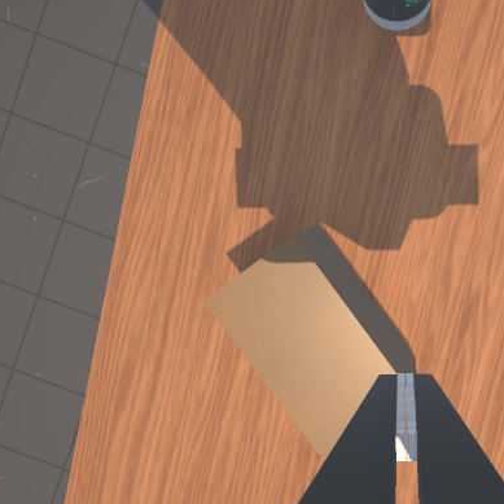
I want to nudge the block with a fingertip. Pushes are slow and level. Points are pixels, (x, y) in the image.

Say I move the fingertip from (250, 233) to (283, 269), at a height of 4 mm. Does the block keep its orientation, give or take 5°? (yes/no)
yes
